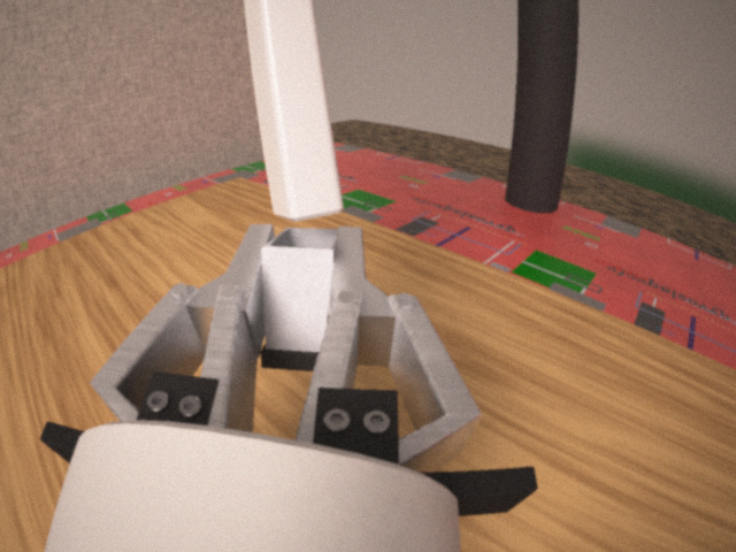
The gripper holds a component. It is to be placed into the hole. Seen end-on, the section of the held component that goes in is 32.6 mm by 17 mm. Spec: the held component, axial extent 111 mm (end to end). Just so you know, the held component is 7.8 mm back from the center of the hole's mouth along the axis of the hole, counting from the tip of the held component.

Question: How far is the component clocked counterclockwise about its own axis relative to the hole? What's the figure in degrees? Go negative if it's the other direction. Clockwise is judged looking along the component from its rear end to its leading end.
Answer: 23
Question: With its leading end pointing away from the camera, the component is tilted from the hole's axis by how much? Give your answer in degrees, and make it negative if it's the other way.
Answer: -2
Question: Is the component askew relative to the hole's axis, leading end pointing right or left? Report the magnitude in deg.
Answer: right, 10 deg
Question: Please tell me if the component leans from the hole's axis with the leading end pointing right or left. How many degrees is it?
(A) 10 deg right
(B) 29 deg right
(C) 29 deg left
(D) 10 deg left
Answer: A
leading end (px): (306, 214)
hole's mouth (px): (306, 237)
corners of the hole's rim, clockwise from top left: (268, 246), (289, 228), (336, 229), (327, 248)
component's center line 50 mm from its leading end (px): (284, 68)
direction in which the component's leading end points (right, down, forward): [0.14, 0.95, 0.27]
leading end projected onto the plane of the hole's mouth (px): (305, 237)
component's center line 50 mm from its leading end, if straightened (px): (311, 65)
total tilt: 10 deg
